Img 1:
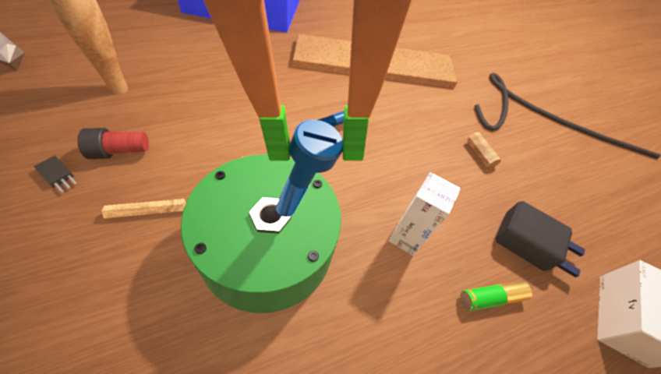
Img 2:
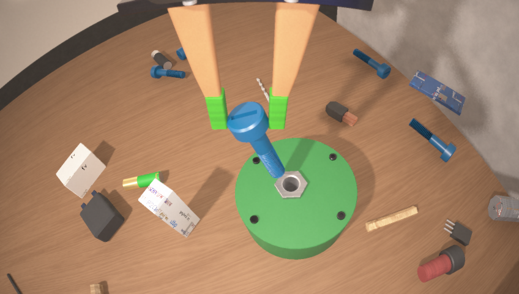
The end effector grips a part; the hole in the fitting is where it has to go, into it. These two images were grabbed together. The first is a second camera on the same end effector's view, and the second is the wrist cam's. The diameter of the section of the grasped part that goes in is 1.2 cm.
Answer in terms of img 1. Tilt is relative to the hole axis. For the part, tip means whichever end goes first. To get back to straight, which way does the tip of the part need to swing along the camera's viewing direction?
Toward the camera
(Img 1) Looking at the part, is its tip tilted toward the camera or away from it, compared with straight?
away
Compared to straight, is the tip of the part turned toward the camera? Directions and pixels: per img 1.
No
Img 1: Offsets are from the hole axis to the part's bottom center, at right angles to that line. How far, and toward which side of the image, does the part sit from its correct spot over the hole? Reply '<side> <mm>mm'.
right 9.1mm
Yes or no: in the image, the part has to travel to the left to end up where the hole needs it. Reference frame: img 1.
Yes
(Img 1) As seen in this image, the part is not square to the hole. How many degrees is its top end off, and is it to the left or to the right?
13 degrees, to the right
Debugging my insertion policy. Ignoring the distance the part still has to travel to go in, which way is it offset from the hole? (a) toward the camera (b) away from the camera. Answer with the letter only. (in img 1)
a
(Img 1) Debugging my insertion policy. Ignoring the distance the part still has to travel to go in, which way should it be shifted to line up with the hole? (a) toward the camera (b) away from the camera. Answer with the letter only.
b
